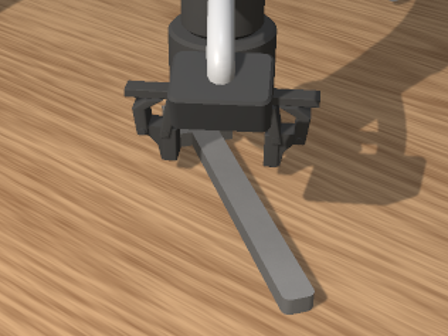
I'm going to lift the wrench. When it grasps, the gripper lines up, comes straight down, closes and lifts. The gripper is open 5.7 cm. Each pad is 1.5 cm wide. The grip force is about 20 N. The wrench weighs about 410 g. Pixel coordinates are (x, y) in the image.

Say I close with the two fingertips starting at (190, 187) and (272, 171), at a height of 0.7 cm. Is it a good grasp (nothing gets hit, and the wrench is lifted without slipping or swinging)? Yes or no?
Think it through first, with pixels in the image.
Way in: clear.
The fingers overlap it by 0.4 cm from their tips.
Width at the pads: 1.8 cm
Once gripped, the pads press on it head-on.
Weight: about 410 g
Center of mass: (230, 181), 0.1 cm horizontally from the middle of where it's gripped
The pads can hold that.
Answer: Yes
